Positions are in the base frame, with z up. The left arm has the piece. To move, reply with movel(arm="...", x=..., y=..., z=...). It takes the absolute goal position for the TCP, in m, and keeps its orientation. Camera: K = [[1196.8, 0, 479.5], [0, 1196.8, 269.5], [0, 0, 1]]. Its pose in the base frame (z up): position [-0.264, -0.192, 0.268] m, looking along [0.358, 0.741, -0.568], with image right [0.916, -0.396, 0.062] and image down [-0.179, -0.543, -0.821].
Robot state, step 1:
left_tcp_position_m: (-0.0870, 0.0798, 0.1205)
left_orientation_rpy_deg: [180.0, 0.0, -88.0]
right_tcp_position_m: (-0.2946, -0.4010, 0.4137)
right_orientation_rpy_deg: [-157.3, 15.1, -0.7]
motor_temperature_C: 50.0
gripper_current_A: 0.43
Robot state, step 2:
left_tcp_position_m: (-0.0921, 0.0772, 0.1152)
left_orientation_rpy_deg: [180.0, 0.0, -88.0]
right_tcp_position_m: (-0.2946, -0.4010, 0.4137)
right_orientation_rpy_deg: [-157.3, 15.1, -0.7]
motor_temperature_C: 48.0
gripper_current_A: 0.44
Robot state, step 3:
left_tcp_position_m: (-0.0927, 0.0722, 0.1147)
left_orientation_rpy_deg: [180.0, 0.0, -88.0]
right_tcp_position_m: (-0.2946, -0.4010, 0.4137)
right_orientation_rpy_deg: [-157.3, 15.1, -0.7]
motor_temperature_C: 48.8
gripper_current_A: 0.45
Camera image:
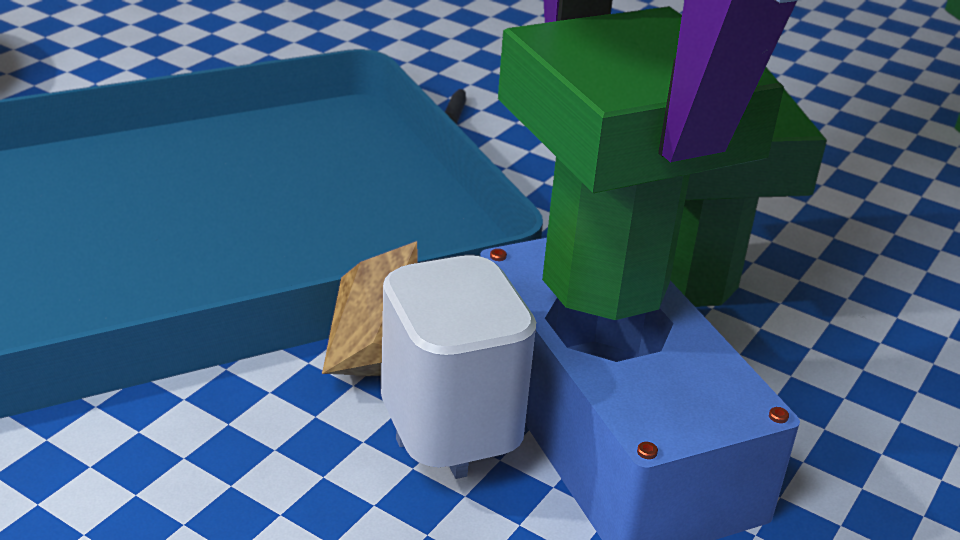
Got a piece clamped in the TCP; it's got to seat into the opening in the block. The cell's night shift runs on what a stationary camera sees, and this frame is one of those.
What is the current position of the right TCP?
(-0.2946, -0.4010, 0.4137)
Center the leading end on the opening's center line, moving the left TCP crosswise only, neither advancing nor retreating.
movel(arm="left", x=-0.0932, y=0.0663, z=0.1147)
